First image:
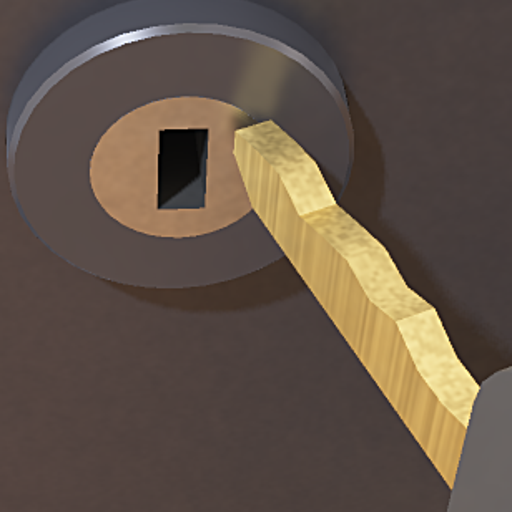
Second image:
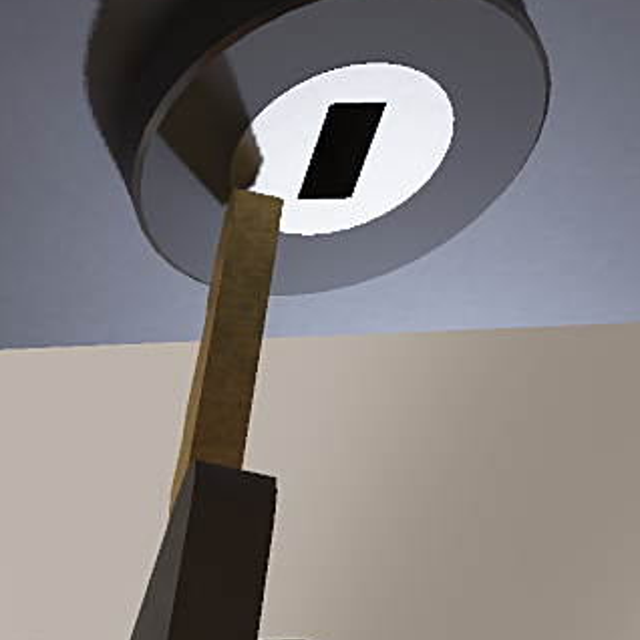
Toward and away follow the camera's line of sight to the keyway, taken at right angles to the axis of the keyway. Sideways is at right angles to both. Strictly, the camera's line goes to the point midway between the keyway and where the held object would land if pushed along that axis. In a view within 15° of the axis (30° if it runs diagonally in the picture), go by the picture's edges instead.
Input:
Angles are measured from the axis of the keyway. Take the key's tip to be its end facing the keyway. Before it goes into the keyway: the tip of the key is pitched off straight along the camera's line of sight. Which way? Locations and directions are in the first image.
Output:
Toward the lens
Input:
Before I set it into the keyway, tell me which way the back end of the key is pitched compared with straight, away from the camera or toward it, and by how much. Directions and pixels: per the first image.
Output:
Away from the camera by 5°
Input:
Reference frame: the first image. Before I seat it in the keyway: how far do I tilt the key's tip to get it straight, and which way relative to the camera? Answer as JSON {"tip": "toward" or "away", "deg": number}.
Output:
{"tip": "away", "deg": 5}
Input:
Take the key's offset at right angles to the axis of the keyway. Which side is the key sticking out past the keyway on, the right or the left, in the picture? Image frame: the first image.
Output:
right
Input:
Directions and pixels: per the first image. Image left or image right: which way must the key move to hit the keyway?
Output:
Image left
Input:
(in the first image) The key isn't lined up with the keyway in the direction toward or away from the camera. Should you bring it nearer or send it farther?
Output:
Farther
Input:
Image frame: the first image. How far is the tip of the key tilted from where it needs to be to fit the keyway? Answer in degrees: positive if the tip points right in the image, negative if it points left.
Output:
-21°
